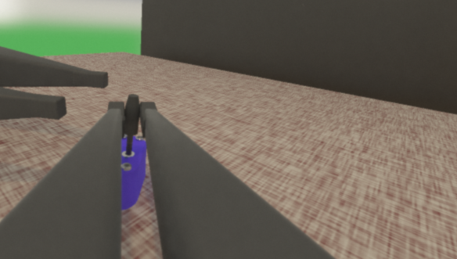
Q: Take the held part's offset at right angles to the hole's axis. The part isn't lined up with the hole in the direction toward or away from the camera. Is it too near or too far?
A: Too near
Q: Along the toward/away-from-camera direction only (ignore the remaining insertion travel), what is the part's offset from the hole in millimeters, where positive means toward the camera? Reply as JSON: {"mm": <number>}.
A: {"mm": 2.9}
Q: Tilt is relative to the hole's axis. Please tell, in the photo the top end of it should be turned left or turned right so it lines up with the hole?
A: left
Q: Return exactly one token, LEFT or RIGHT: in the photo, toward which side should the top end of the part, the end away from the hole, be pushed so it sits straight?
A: LEFT
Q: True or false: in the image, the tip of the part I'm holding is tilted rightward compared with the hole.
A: False
